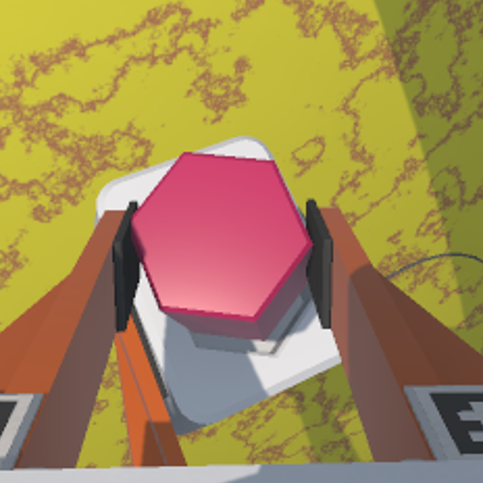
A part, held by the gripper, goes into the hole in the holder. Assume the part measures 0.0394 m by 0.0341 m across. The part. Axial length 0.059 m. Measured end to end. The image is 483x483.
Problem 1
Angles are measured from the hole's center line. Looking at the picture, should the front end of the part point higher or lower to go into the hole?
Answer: lower
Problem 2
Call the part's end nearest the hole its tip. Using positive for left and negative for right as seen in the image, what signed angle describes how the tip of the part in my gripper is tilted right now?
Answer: -15°
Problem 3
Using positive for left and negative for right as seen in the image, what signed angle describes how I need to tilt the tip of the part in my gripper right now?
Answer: 15°
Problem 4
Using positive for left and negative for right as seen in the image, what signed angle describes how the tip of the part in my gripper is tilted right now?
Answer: -15°
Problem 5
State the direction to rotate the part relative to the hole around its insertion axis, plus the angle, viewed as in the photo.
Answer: counterclockwise, 2°
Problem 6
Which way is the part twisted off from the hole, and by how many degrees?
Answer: Clockwise, 2°
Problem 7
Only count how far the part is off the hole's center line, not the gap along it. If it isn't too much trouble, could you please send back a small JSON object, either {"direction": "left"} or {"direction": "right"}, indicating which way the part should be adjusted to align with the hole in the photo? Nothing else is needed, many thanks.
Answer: {"direction": "right"}
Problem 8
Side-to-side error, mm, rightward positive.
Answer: -2.6 mm
